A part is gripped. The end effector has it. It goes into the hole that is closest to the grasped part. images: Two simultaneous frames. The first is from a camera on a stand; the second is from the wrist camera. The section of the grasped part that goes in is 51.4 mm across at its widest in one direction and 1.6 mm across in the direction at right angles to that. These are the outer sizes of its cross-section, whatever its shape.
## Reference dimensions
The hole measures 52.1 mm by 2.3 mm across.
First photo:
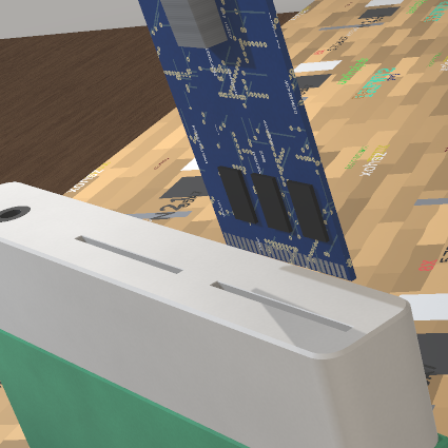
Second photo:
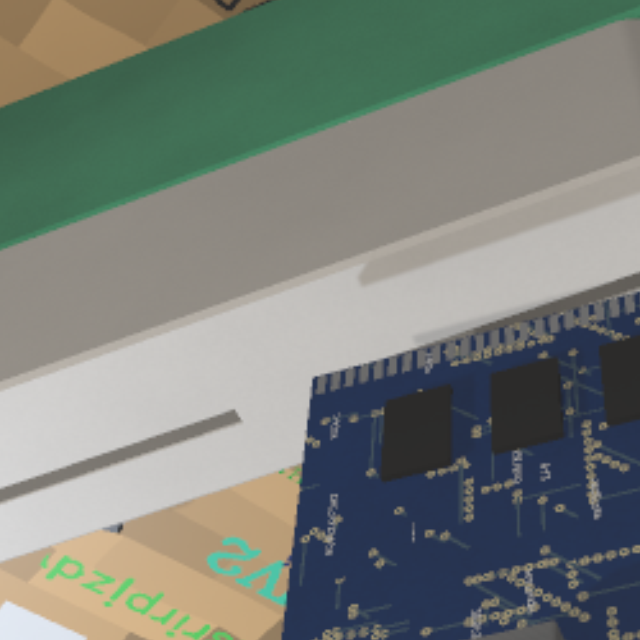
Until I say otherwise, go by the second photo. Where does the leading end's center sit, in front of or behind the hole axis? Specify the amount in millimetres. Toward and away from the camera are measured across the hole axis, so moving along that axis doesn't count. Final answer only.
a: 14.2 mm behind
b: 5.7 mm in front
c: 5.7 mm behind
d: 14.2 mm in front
b
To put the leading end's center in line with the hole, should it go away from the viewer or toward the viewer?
Away
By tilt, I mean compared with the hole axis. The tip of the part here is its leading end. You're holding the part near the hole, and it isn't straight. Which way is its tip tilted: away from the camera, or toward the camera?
toward
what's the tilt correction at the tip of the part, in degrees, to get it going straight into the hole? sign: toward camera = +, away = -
-3°
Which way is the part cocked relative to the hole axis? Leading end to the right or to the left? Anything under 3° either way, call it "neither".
neither
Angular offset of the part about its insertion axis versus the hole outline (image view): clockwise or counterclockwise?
clockwise
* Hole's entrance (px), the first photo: x=277, y=304
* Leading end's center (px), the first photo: x=287, y=261
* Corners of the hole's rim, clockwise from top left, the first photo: x=210, y=284, x=217, y=281, x=353, y=326, x=345, y=331
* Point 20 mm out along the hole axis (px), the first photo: x=257, y=231
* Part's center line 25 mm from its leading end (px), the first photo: x=256, y=167
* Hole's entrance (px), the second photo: x=507, y=325
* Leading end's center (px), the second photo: x=498, y=332
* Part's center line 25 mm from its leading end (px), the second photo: x=501, y=465
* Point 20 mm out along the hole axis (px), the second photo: x=515, y=416
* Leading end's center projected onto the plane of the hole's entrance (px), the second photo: x=495, y=291
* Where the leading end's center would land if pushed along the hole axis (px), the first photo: x=296, y=294
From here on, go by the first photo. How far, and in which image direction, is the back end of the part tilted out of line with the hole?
3° to the left
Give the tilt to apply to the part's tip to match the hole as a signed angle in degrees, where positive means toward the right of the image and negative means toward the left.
-3°
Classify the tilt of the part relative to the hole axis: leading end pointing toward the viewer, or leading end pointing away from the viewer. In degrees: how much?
1° toward
